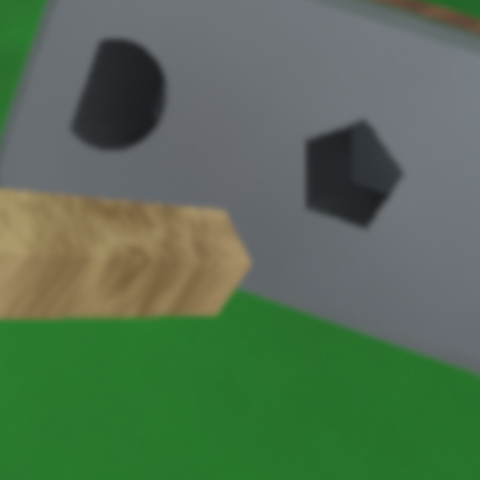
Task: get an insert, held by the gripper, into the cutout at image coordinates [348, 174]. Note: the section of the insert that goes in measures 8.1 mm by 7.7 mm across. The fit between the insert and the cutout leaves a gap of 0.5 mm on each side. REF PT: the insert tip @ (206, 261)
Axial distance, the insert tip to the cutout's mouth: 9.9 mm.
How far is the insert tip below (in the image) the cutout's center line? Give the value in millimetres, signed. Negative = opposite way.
+6
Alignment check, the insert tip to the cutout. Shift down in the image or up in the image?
Up
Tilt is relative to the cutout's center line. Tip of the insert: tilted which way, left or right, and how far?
15° to the right
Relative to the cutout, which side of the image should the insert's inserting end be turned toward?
Left
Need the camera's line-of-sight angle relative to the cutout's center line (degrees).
9°
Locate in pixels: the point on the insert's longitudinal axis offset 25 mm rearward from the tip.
(41, 255)
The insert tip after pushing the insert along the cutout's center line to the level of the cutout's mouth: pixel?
(230, 248)
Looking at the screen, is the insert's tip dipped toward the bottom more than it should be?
Yes
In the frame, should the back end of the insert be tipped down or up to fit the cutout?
down
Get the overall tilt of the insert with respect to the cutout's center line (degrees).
17°
